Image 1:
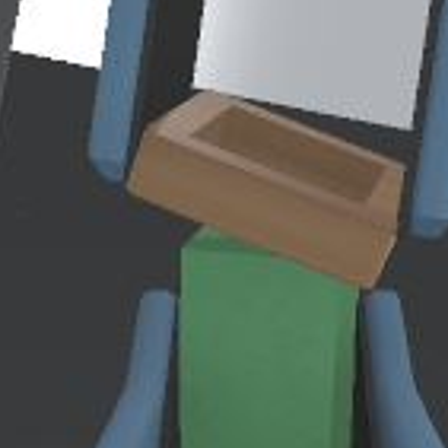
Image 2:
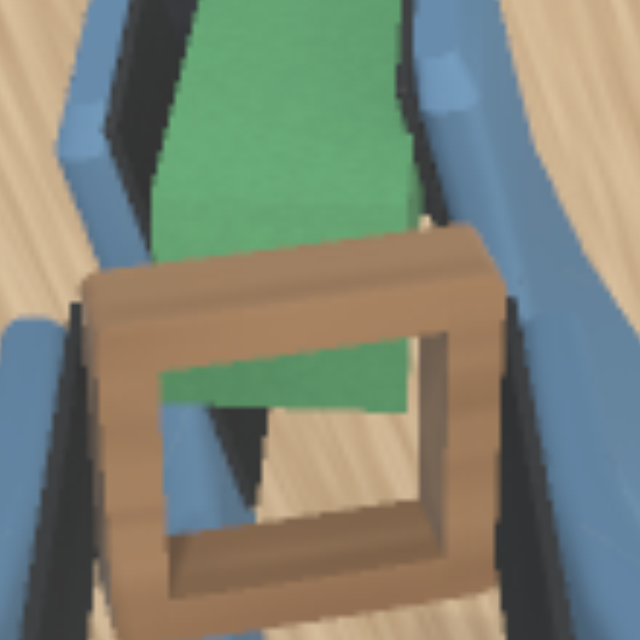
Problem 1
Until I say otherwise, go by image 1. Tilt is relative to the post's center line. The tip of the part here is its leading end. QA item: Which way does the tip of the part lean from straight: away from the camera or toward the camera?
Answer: The tip leans 3° away from the camera.

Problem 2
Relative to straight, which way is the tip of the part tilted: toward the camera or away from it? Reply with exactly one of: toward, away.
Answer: away

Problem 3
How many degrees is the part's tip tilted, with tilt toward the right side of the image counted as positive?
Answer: -17°

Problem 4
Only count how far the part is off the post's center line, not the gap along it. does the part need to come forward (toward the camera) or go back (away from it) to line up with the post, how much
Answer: back, 4.4 mm

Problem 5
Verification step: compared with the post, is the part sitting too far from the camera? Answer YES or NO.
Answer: NO
